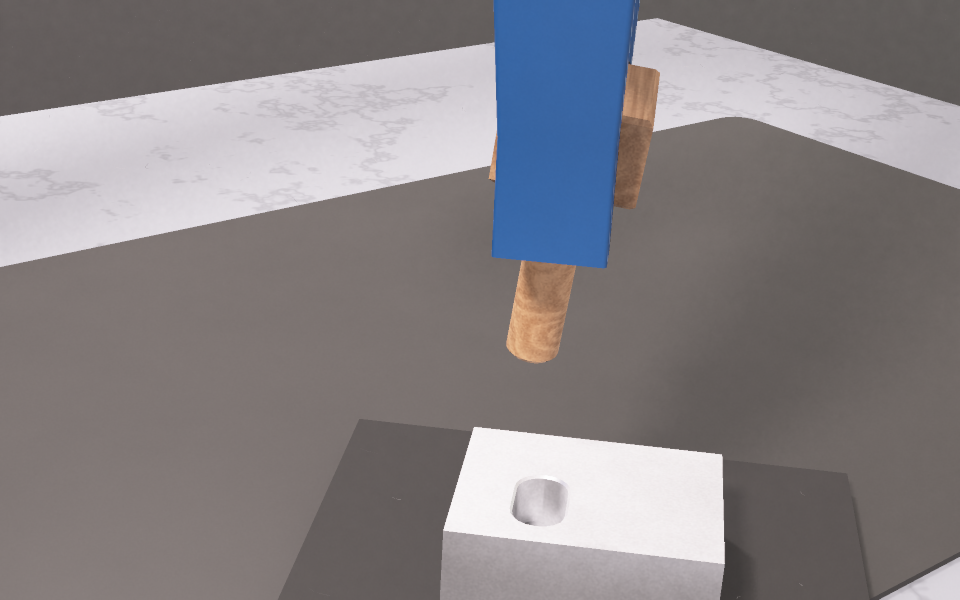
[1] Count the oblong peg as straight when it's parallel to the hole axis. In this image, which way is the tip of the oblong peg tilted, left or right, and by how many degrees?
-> Left, 6 degrees

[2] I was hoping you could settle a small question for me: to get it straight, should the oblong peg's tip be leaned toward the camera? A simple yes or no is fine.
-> Yes

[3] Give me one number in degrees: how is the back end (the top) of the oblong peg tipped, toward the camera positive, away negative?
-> +7°

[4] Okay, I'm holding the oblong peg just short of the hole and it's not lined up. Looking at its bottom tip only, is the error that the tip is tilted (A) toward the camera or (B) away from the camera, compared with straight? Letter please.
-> B

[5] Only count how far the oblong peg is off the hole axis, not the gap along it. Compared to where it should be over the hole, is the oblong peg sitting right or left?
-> left
